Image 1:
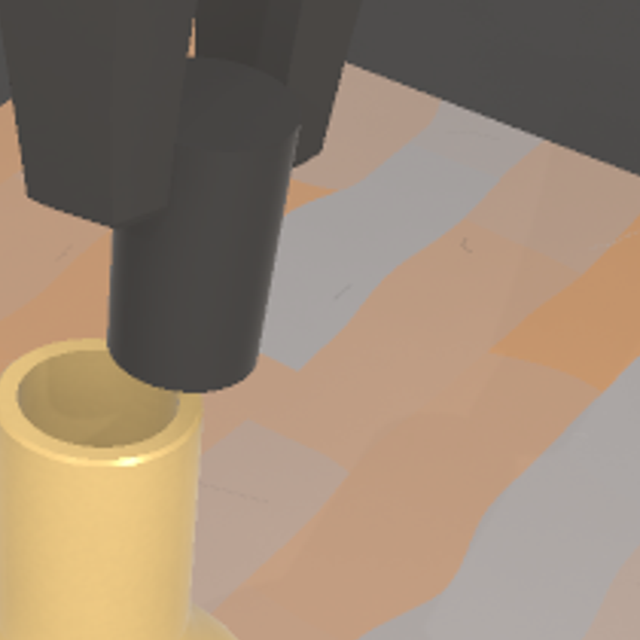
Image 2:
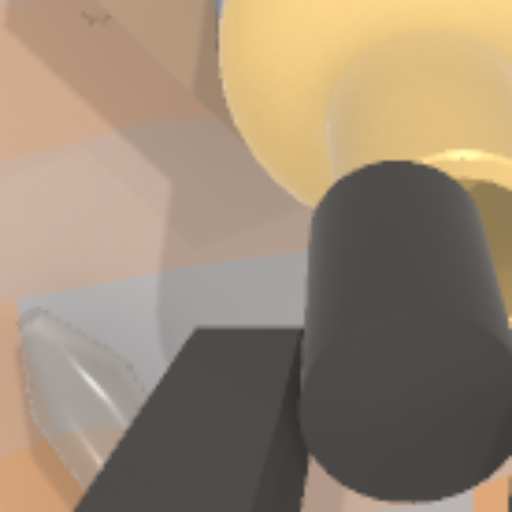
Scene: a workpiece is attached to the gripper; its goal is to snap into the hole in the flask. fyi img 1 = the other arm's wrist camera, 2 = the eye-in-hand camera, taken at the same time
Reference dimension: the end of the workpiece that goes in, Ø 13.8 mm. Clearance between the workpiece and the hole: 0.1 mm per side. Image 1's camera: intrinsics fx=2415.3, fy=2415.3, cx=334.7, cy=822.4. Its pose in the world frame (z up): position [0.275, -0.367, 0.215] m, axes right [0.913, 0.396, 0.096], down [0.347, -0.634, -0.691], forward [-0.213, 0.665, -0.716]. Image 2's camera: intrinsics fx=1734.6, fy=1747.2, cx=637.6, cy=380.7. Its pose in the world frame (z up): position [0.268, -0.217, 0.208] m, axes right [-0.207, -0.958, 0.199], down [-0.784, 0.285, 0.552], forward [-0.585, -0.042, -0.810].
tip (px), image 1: (182, 347)
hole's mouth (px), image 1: (98, 397)
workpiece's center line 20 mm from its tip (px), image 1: (206, 138)
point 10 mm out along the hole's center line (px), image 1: (101, 300)
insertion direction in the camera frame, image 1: [-0.10, 0.69, 0.72]
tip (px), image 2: (397, 240)
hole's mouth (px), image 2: (460, 258)
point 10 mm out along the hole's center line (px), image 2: (476, 324)
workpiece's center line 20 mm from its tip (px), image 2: (412, 383)
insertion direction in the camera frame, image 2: [-0.20, -0.55, 0.81]
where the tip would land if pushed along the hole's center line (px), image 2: (391, 208)
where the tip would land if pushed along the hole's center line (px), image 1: (179, 395)
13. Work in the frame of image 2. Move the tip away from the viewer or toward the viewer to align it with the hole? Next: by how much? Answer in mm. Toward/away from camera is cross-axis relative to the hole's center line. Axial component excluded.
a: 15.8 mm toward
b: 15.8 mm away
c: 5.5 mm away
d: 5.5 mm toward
c
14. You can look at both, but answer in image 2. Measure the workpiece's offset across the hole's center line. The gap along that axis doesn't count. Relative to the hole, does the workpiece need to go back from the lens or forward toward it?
Back from the lens, 5.5 mm.
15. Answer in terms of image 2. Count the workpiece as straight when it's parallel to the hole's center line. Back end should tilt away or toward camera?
away
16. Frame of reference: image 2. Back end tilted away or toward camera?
toward
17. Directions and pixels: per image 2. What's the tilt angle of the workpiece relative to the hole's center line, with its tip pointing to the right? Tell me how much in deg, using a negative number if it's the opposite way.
2
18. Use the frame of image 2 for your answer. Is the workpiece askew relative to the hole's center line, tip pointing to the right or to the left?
right
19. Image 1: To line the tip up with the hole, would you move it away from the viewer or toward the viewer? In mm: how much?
toward, 1.0 mm
